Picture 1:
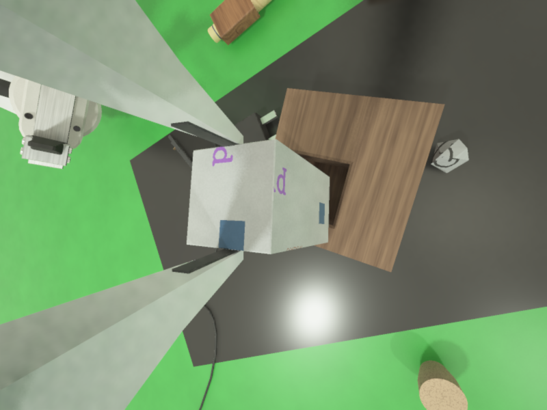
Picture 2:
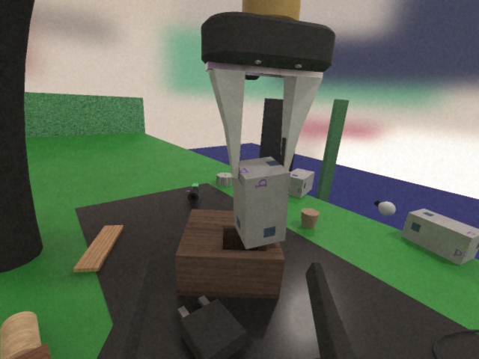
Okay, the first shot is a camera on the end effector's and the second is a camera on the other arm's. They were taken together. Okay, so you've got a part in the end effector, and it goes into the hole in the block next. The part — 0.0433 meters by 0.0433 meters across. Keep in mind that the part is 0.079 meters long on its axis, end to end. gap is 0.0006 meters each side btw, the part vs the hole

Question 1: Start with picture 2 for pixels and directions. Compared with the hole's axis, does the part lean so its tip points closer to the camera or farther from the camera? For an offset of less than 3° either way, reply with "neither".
farther
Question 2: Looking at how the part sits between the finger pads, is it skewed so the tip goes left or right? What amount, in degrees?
6° right
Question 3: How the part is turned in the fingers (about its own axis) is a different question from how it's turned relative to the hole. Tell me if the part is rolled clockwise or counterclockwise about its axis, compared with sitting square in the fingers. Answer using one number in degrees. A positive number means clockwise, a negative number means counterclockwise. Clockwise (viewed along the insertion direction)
0
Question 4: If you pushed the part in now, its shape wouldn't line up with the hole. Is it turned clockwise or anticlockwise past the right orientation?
It's turned anticlockwise past it.
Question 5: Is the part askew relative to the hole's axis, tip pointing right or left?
right
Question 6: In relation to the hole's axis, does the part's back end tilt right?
no
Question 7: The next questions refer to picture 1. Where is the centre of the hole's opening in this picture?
(310, 187)
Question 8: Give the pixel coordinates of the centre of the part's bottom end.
(298, 209)
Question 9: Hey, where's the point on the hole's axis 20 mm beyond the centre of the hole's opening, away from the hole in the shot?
(303, 186)
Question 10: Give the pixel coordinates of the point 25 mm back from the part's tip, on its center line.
(283, 206)
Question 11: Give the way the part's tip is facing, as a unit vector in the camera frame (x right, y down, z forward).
[0.46, 0.09, 0.88]
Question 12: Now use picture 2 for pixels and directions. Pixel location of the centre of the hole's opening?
(242, 237)
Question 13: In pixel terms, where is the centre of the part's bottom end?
(258, 232)
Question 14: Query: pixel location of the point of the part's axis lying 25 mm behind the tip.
(258, 213)
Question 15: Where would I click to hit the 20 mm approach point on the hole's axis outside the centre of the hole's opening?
(244, 221)
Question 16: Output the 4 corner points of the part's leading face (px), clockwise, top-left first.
(234, 224), (268, 218), (284, 240), (246, 249)
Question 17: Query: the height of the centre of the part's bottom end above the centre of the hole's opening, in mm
8.9
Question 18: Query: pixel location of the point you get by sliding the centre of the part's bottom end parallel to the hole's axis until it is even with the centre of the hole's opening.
(257, 239)
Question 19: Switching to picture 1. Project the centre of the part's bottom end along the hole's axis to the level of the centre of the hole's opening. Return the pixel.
(302, 208)
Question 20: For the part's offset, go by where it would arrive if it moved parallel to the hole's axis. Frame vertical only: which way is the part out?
Toward the bottom
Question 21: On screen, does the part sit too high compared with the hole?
No
